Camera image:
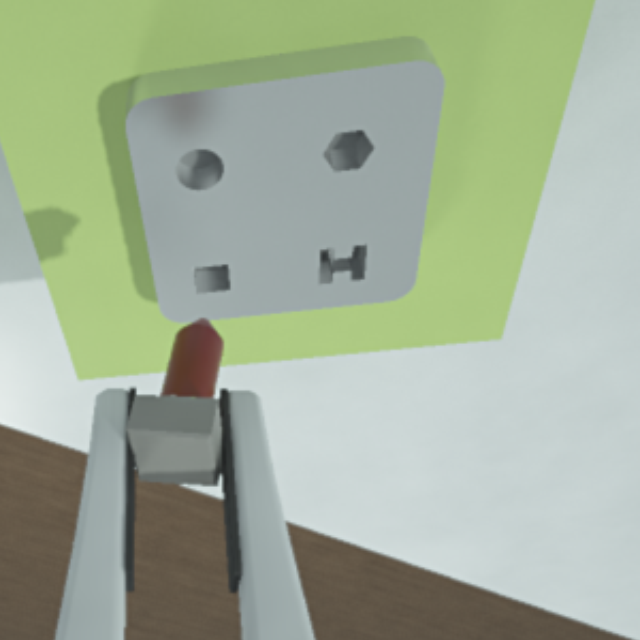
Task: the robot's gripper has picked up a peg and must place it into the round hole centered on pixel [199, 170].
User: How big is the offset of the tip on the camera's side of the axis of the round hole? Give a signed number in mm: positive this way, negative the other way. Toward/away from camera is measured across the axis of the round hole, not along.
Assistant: -11.1
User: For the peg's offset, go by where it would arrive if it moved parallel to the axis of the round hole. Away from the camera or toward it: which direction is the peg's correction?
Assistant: Toward the camera.
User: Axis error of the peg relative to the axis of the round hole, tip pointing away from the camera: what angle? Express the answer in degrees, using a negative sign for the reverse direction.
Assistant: 2.1
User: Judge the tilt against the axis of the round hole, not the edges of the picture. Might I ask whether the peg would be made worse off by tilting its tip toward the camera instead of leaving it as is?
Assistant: No
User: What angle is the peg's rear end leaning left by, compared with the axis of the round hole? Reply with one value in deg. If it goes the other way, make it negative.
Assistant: 11.1
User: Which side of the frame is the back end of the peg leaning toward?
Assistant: Left
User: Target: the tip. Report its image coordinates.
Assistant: (203, 322)
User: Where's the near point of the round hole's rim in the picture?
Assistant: (198, 149)
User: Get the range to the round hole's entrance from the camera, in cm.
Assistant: 16.7 cm
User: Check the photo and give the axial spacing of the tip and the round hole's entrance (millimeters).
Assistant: 32.2 mm
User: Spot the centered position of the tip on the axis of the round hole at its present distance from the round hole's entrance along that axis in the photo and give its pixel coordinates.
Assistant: (207, 277)
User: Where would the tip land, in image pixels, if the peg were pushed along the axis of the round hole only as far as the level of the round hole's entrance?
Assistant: (197, 215)
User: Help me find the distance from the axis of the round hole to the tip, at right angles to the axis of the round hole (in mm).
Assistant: 11.1 mm
